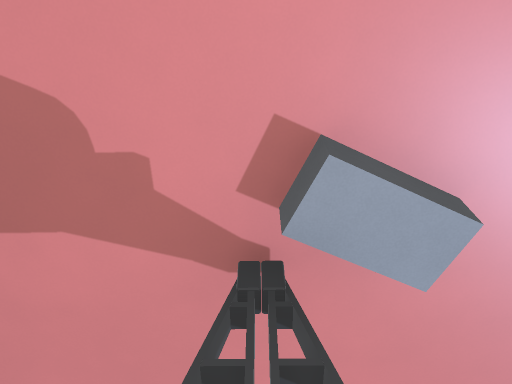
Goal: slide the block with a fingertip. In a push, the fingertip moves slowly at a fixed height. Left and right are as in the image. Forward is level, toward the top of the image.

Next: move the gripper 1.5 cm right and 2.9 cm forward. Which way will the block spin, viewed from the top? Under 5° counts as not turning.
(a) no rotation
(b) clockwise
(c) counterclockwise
b
